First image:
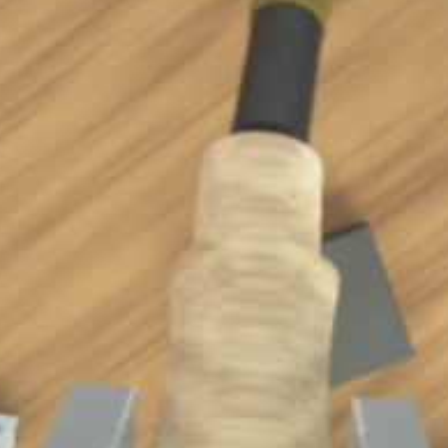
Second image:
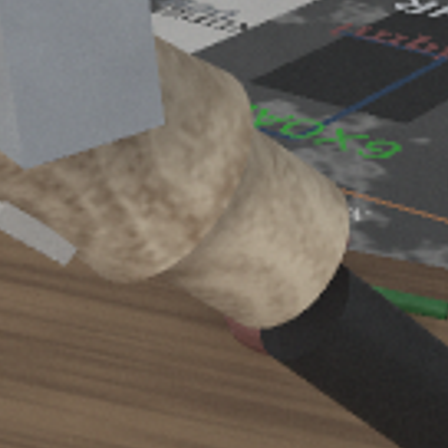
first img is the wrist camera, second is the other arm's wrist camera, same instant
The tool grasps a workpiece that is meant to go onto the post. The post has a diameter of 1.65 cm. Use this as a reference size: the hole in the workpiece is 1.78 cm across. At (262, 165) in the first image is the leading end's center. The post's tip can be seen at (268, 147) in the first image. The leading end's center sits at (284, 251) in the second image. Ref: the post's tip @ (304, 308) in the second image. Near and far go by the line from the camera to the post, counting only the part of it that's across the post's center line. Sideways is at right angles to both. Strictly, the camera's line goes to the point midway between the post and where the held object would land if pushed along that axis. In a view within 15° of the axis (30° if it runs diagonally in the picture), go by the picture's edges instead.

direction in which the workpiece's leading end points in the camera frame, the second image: [0.67, 0.41, 0.62]
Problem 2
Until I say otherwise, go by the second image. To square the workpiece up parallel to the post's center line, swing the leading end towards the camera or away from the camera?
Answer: towards
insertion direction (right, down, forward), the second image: [0.66, 0.49, 0.57]
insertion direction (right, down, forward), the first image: [0.08, -0.83, 0.56]
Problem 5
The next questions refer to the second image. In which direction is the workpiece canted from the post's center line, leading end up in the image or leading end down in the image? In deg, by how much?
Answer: 4° up
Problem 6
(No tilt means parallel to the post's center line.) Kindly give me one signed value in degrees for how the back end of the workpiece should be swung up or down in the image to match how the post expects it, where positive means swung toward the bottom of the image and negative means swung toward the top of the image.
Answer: -4°
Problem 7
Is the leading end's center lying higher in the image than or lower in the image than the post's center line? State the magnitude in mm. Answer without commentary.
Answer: 5 mm higher
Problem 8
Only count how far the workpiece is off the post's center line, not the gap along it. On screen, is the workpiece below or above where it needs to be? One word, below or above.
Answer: above
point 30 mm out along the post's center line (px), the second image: (157, 199)
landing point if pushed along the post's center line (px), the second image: (322, 280)
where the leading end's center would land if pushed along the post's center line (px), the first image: (268, 132)
